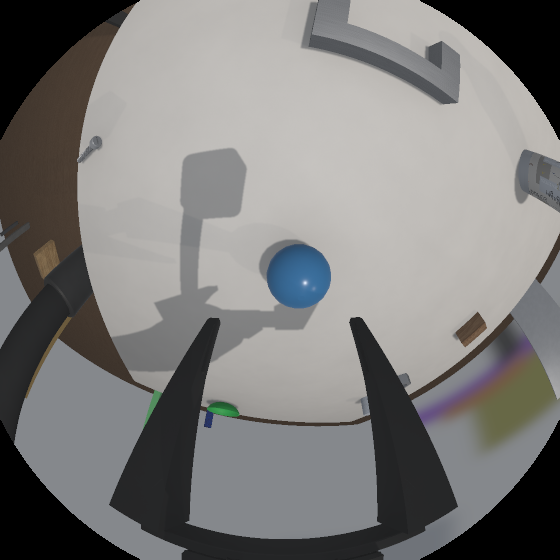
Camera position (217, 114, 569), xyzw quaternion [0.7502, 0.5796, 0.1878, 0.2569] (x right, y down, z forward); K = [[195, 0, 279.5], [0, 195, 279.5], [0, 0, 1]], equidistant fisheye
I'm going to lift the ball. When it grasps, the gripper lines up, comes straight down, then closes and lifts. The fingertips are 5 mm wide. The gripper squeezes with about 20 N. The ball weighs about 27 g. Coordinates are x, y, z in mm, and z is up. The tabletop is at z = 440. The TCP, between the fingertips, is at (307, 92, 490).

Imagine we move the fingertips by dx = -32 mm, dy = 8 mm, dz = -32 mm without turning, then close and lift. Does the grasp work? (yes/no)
no

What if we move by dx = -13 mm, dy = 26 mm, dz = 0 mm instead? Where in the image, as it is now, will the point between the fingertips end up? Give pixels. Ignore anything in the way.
(323, 298)

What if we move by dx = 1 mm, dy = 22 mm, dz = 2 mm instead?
(321, 319)

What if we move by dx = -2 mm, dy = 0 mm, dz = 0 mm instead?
(284, 319)

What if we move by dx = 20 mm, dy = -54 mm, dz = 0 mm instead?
(223, 347)

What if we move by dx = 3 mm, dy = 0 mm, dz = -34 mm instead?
(285, 290)

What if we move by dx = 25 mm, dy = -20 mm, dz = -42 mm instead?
(269, 306)
